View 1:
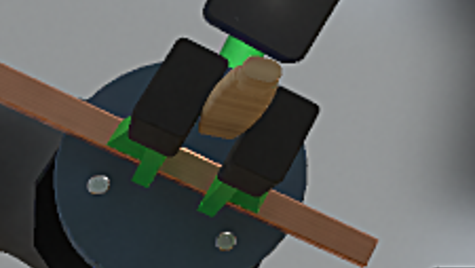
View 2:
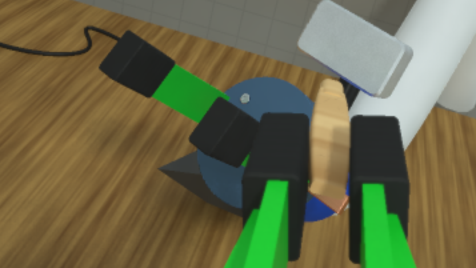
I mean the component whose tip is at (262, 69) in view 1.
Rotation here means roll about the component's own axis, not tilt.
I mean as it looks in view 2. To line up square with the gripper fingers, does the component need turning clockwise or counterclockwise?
counterclockwise
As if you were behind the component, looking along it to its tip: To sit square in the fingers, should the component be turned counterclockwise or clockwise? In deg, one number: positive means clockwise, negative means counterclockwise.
-15.2
